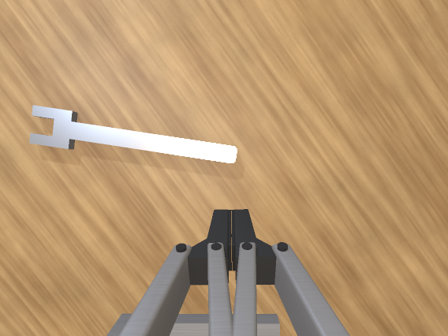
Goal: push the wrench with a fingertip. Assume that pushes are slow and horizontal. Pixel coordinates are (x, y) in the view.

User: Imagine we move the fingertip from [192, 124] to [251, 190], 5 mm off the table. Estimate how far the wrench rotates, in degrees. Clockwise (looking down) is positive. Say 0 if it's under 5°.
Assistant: 15
